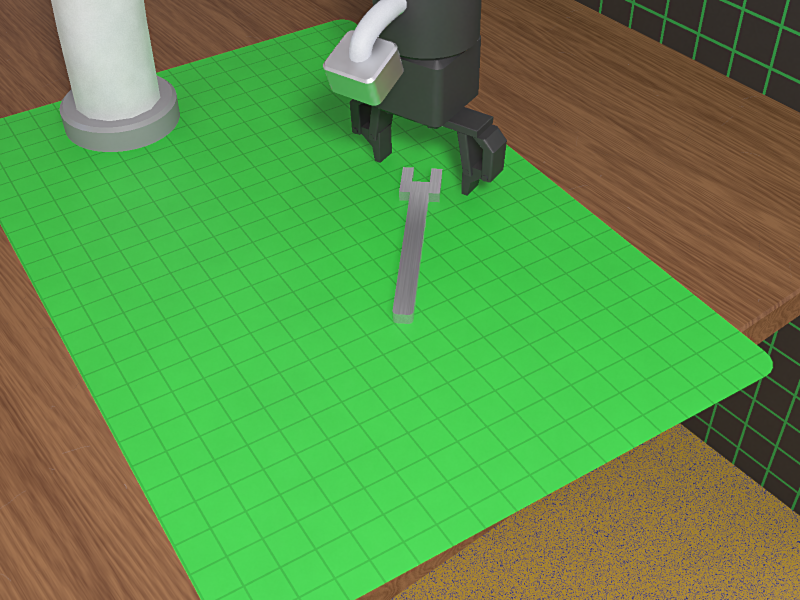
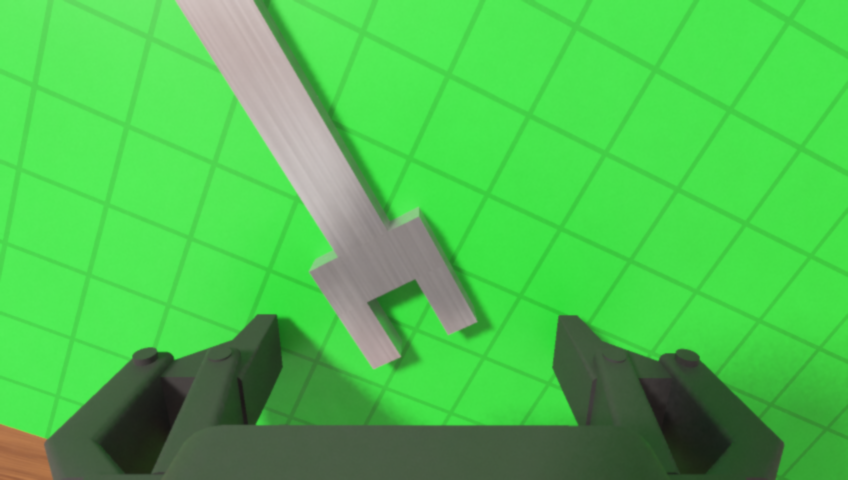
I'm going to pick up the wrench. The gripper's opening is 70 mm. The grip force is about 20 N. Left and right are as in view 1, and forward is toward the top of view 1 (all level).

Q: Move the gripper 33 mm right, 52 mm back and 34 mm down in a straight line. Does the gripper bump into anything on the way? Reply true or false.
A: true
